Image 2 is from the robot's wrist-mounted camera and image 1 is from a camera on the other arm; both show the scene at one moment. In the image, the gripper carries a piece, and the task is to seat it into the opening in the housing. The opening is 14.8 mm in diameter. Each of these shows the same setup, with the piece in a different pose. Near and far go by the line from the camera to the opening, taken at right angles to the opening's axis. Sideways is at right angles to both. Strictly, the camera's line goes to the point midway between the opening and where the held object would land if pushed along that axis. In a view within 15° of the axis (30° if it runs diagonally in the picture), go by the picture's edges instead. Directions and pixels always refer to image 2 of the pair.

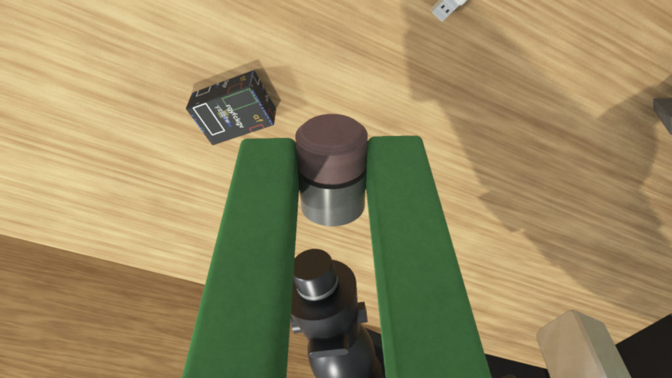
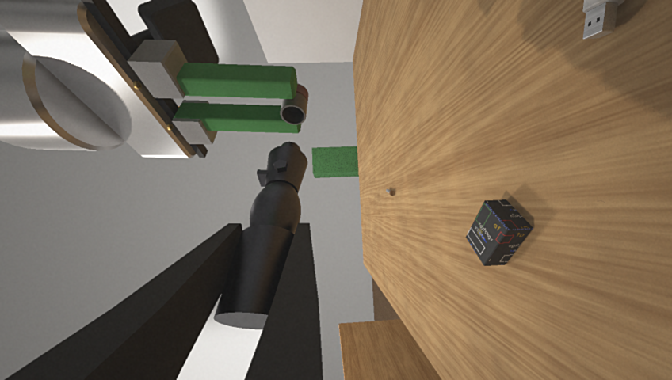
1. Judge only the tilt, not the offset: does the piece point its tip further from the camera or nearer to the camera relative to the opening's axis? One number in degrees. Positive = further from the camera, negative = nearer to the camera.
10

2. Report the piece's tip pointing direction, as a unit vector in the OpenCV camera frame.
[0.01, -0.75, 0.66]

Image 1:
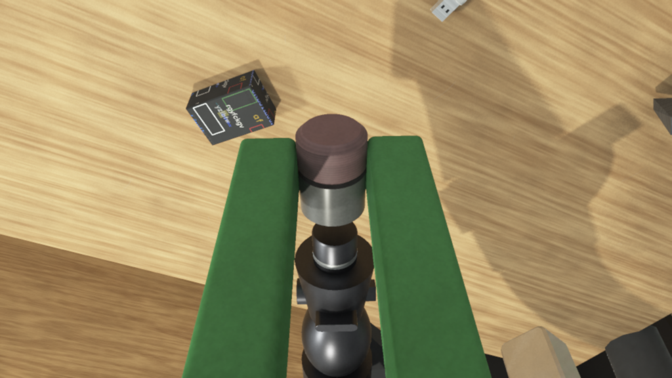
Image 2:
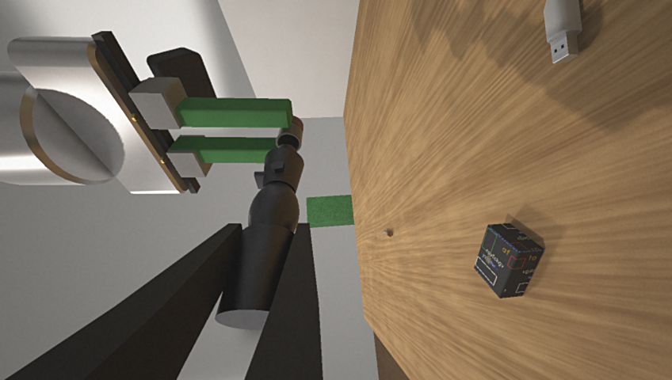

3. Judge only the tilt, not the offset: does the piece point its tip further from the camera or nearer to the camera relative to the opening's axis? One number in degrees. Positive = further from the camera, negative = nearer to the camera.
0

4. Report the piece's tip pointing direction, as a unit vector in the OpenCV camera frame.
[-0.02, -0.73, 0.68]

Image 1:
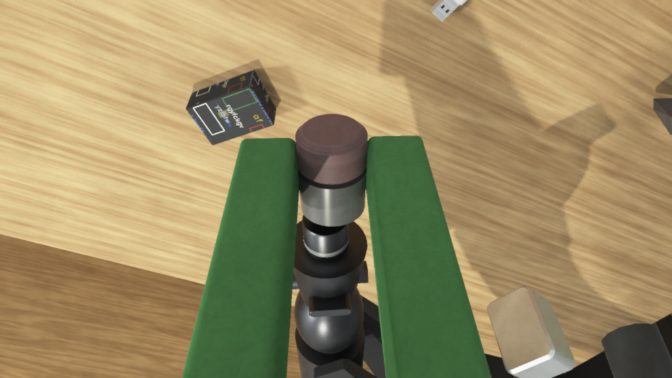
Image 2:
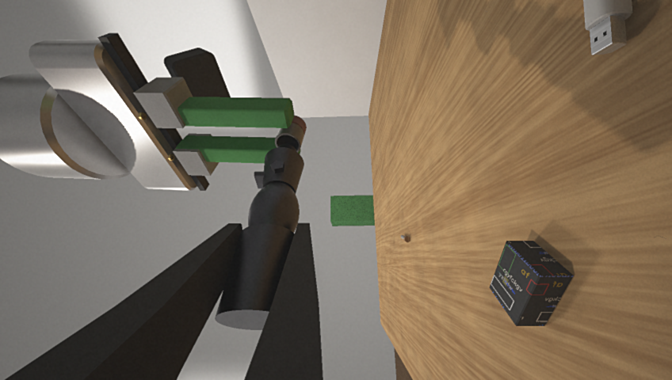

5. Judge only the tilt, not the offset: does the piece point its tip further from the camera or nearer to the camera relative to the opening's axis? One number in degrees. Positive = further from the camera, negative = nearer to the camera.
3

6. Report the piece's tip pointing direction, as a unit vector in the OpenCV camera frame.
[-0.02, -0.73, 0.68]

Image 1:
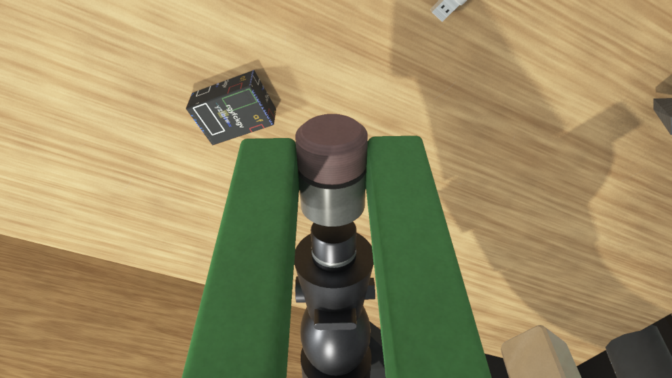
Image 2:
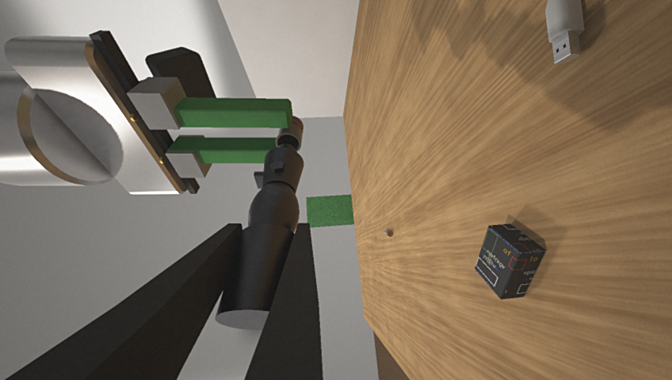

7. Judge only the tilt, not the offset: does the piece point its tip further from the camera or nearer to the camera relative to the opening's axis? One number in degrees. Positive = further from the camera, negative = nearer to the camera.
0

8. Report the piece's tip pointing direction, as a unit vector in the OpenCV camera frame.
[-0.03, -0.73, 0.68]

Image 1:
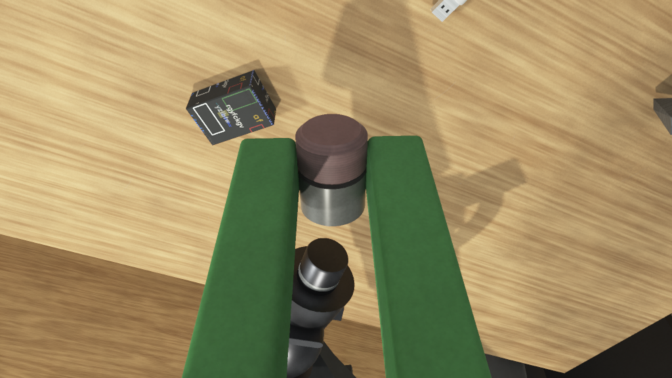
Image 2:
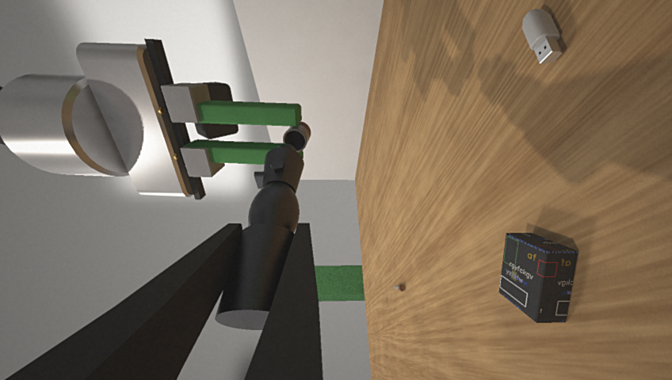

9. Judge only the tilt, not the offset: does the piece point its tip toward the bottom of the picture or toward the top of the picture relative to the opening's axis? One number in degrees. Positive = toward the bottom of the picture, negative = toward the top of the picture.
-17

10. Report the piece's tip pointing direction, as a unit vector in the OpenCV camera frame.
[-0.02, -0.73, 0.68]

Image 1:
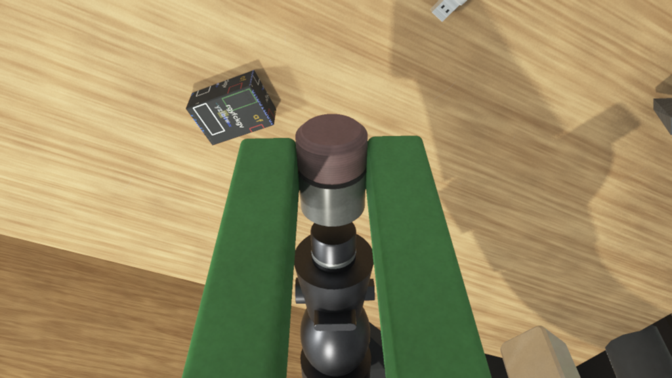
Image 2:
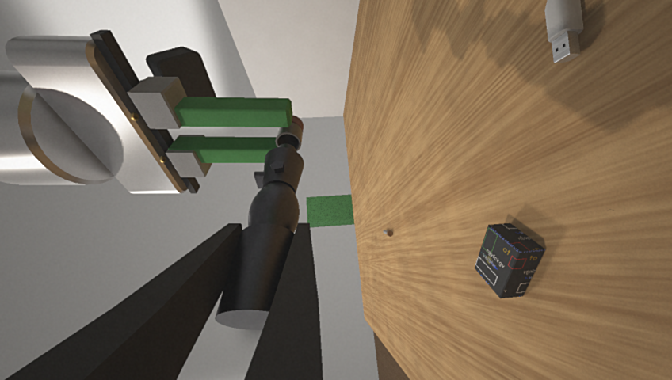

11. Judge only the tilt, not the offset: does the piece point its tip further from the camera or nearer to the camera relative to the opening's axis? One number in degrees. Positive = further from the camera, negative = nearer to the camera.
0

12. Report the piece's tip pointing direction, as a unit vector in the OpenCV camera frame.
[-0.02, -0.73, 0.68]
